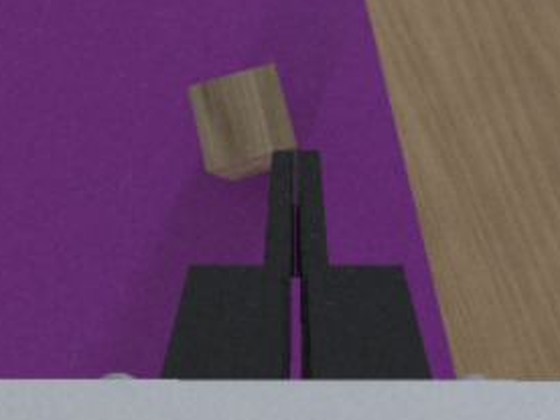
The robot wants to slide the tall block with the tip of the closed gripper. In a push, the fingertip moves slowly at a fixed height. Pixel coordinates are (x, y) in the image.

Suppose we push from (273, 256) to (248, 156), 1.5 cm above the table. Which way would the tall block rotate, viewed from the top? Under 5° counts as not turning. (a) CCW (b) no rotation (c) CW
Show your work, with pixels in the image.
In the image, it goes mostly up.
The center of mass is at (250, 130). Projected to the push's height, it's at (255, 137).
The push's line passes left of the center of mass.
Pushing up, left of the center of mass, turns it clockwise.
Answer: c
